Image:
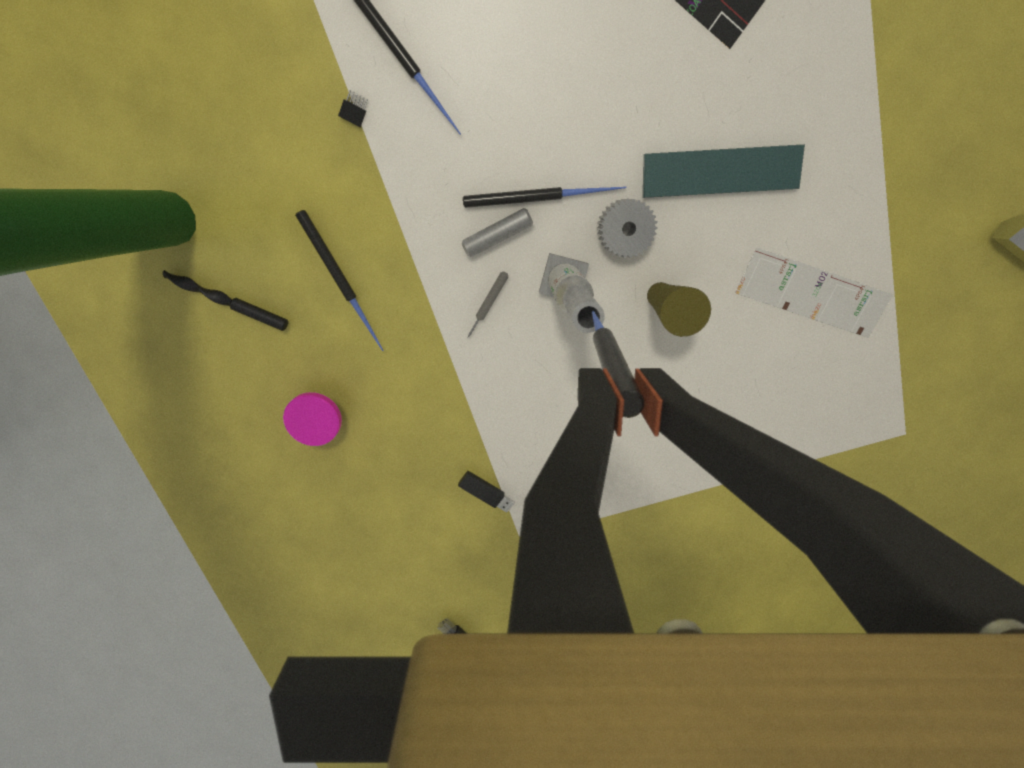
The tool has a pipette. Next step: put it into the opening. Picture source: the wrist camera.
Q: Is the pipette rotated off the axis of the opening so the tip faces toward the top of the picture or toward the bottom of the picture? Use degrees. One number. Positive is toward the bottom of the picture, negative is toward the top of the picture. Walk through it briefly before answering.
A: Tip at (593, 312)
50 mm back along its center line: (603, 338)
If it were straight, that would be at (611, 338)
The difference has a component of 0.7 px toward the bottom of the picture
At about 2.33 px/mm, that's 0.7 / 2.33 = 0.3 mm
Its back end leans asin(0.3 / 50) = 0° that way
=> 0
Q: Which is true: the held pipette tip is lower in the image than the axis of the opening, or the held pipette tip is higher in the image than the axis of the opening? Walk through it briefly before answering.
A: Tip at (593, 312), opening at (588, 317)
Gap along the axis ≈ 10.8 mm
Pushed straight in, it lands at (590, 308)
Its miss has a component of 9.2 px toward the top of the picture
Scale that way ≈ 1.86 px/mm
Offset = 9.2 / 1.86 = 4.9 mm
=> higher
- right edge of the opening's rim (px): (599, 317)
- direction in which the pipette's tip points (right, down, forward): [0.06, -0.34, 0.94]
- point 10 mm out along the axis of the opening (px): (591, 321)
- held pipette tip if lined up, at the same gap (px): (591, 322)
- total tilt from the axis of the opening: 4 degrees
